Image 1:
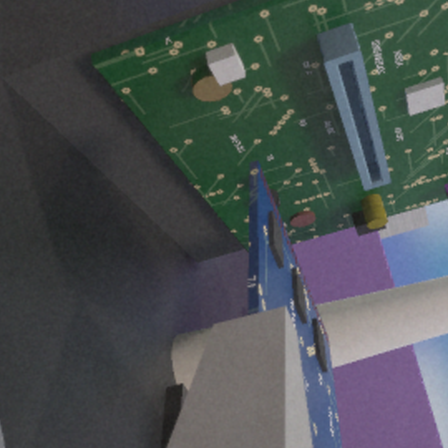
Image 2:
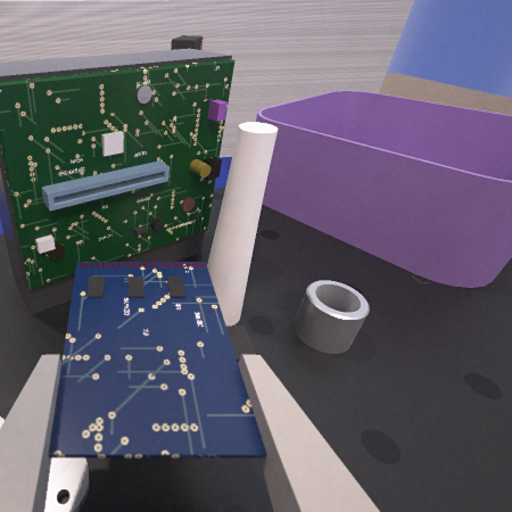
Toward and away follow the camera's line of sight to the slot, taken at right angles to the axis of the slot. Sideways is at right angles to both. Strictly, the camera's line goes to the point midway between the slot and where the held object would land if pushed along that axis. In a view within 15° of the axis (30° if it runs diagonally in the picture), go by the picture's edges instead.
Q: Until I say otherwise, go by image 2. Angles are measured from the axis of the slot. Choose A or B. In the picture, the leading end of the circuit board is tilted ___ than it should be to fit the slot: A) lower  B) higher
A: B
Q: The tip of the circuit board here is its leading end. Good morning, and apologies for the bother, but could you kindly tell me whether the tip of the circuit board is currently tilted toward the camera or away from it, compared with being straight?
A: Away
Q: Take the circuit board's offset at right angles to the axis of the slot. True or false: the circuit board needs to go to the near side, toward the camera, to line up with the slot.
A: True
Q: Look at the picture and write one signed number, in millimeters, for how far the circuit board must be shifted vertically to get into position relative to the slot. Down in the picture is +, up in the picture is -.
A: -14.4 mm
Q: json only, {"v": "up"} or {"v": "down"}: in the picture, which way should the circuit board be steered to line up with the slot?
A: {"v": "up"}
